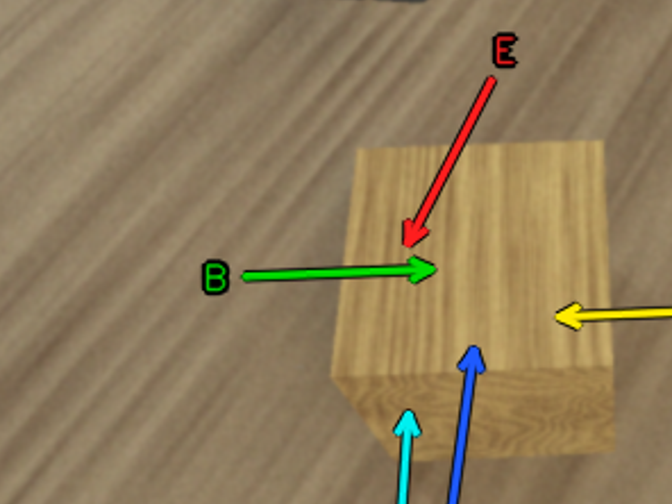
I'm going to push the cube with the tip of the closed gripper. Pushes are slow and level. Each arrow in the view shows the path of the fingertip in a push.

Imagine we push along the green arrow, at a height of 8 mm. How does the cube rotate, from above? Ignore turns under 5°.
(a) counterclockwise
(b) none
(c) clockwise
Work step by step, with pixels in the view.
The push goes from (245, 276) to (430, 269).
In the view, it goes mostly right.
The center of mass is at (493, 309). Projected to the push's height, it's at (503, 341).
The push's line passes above the center of mass.
Pushing right, above the center of mass, turns it clockwise.
Answer: c
